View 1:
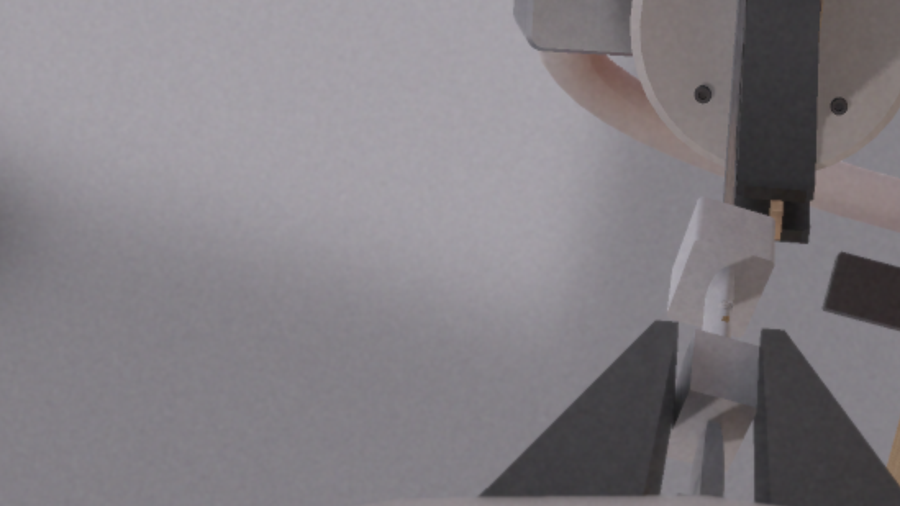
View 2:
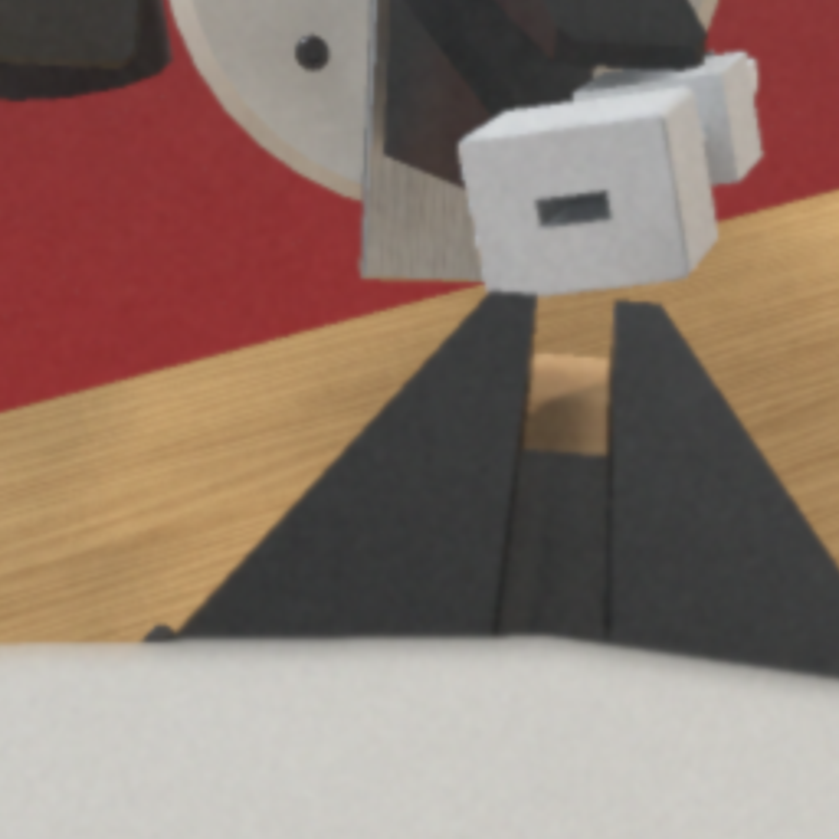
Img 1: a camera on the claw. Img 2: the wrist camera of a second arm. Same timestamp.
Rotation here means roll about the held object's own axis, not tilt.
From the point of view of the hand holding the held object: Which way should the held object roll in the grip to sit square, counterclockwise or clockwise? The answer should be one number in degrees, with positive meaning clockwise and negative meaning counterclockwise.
-15

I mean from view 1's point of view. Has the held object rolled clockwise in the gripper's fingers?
yes

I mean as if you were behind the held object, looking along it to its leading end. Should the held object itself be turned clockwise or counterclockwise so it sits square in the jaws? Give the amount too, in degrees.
counterclockwise, 15°

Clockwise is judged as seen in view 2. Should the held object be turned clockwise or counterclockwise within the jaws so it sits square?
clockwise
